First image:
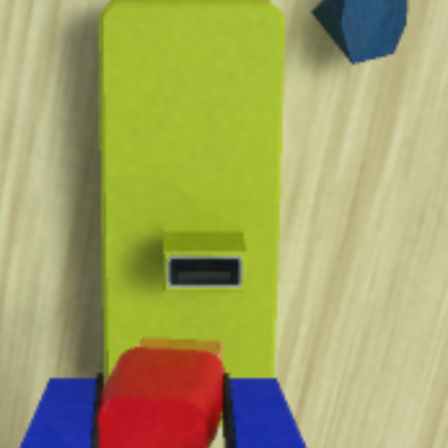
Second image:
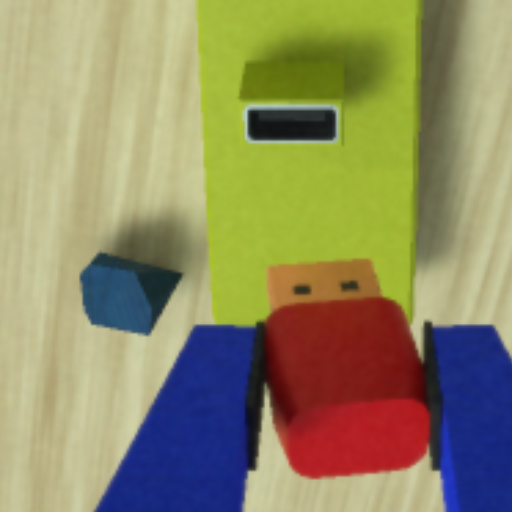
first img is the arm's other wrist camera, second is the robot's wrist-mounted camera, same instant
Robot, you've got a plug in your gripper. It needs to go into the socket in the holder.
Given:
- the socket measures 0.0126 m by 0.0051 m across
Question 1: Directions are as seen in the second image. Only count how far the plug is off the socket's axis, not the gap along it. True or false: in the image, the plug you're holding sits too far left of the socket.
False
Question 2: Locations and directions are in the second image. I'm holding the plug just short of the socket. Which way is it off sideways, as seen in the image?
Right.
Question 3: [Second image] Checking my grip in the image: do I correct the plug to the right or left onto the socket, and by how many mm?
Left, 5 mm
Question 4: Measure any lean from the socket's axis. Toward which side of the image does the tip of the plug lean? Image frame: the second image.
Left
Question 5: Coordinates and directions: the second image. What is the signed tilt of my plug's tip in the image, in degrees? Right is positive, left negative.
-8.4°
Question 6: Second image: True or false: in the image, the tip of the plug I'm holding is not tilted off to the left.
False
